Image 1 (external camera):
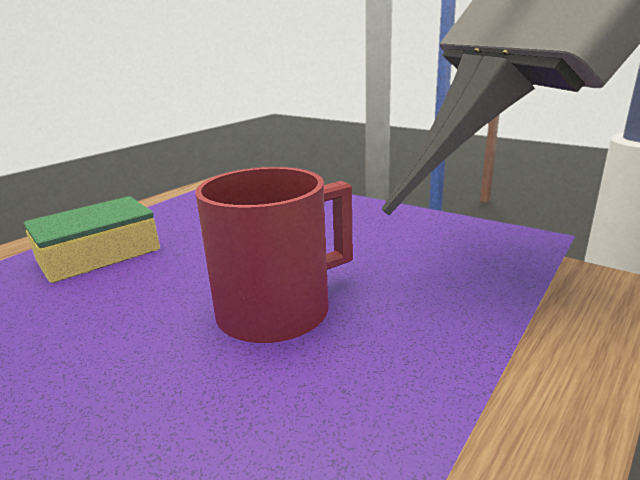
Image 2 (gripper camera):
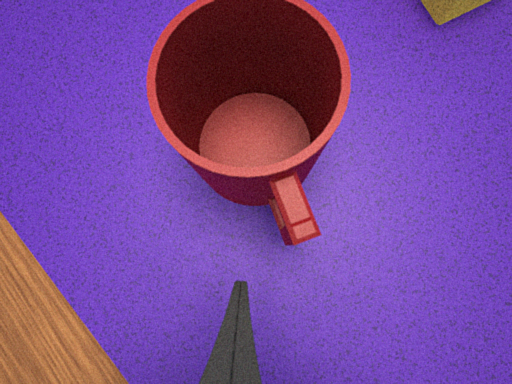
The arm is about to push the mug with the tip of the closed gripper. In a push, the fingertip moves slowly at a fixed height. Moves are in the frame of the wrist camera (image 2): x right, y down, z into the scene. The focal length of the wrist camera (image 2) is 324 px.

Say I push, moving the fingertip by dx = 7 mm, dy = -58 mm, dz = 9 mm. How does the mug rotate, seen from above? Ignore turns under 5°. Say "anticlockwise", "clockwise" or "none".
none

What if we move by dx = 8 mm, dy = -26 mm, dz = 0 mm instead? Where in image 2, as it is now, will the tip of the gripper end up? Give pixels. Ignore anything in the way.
(260, 225)

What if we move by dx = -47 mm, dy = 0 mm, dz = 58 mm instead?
(169, 257)
